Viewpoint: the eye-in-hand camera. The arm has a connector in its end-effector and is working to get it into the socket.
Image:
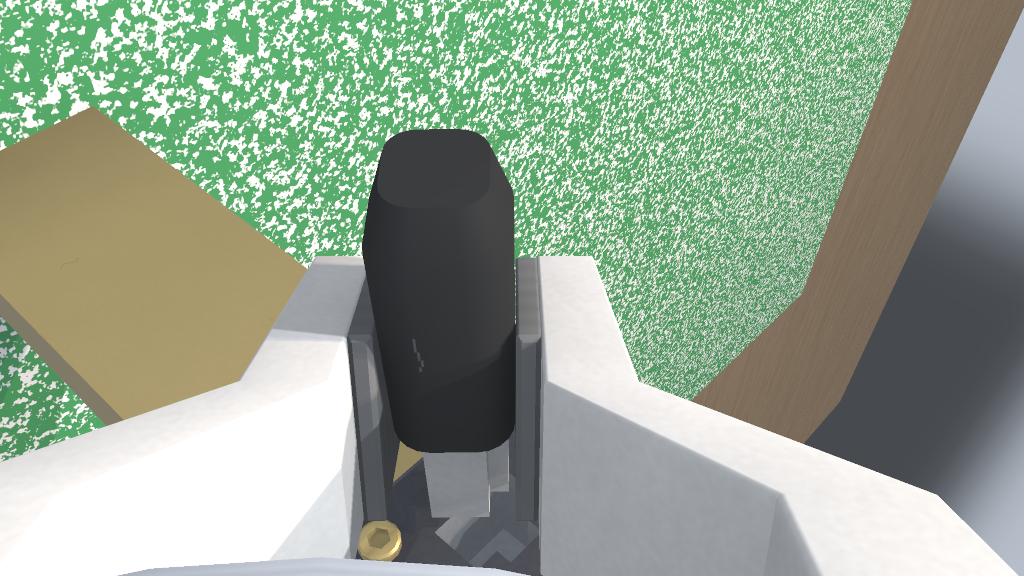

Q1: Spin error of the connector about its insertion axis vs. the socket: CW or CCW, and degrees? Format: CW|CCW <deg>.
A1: CCW 42
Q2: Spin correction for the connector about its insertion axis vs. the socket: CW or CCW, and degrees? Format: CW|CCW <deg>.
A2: CW 42
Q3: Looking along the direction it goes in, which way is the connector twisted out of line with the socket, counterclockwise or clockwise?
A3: It's twisted 42° counterclockwise out of line.
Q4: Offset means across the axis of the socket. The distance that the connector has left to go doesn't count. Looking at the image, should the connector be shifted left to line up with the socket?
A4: No
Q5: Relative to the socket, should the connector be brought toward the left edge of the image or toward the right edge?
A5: It should be brought toward the right edge.
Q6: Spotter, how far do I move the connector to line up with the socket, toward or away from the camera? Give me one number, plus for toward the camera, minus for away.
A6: +3.2 mm
